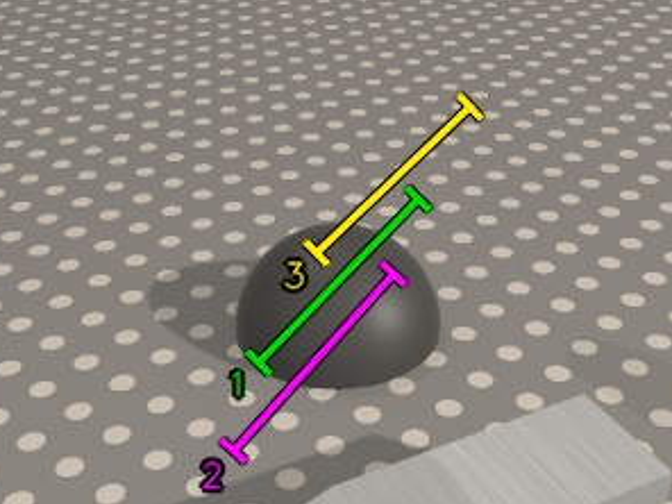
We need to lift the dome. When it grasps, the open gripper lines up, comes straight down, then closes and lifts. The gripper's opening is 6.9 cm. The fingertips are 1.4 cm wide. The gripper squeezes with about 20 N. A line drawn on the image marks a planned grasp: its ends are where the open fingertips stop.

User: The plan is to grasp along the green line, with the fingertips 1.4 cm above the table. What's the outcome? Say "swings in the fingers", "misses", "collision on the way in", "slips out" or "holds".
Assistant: slips out
